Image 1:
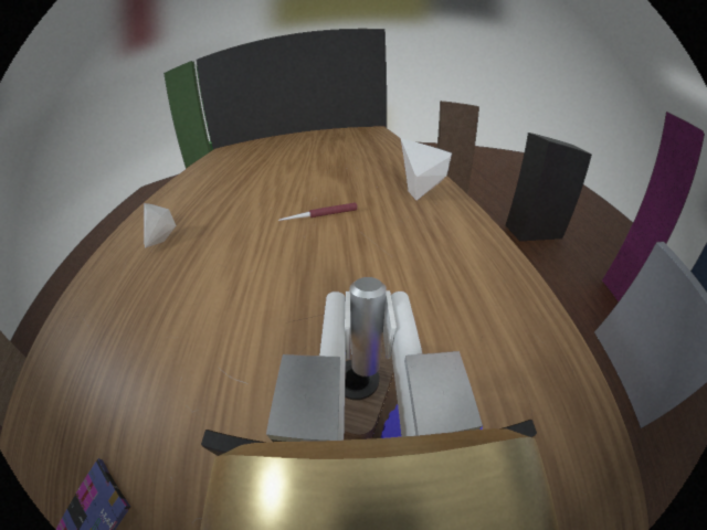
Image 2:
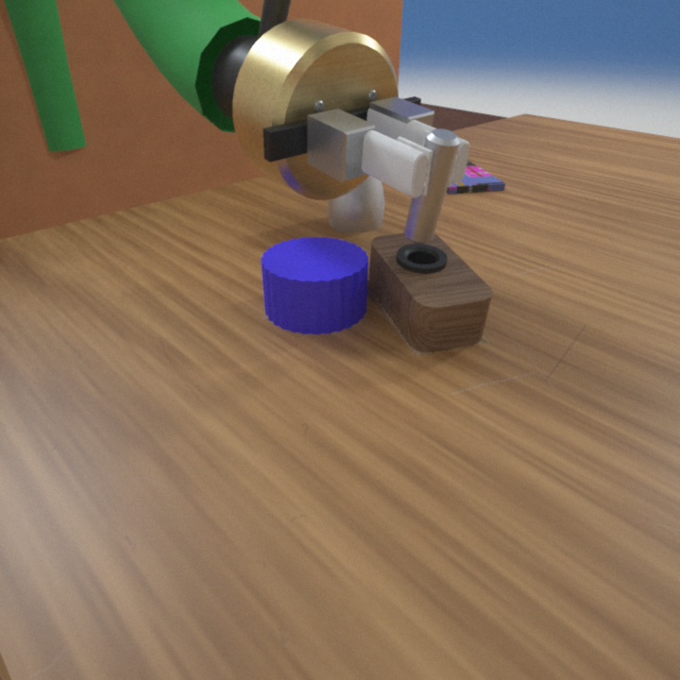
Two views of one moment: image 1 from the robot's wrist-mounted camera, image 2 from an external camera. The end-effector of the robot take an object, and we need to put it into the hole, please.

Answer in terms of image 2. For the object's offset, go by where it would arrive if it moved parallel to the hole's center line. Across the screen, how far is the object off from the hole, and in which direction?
3.3 mm to the left

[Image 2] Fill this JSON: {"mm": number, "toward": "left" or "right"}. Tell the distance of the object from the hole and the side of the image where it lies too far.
{"mm": 3.3, "toward": "left"}

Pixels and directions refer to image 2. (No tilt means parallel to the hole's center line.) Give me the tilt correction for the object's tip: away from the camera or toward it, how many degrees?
Toward the camera, 5.3°

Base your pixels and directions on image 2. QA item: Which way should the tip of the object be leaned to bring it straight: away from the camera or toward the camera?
The tip should be leaned 5.3° toward the camera.

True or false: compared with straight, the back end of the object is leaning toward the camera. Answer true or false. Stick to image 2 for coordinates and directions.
true

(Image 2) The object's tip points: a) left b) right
a

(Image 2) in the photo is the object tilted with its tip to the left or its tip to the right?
left

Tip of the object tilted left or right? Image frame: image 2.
Left

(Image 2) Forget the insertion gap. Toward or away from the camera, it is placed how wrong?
Too much toward the camera

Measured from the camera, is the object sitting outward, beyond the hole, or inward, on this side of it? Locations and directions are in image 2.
Inward
